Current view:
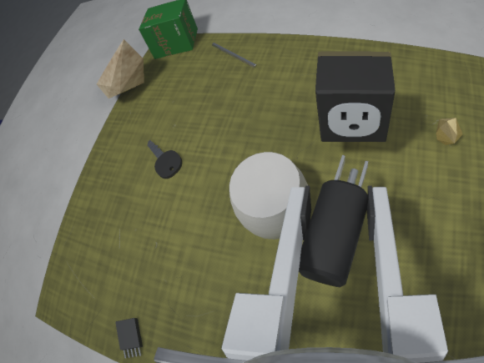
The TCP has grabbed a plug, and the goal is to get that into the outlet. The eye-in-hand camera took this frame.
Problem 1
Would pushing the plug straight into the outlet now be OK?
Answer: Not yet. Tilt the plug's rear end 16° right, pivoting on its leading end. Move the plug 0.9 mm away from the camera. Then push it straight in.
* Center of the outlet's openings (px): [354, 121]
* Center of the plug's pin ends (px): [355, 165]
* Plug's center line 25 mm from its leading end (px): [342, 206]
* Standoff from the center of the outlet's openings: 30.7 mm
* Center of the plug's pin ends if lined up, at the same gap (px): [354, 165]
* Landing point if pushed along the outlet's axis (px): [354, 120]
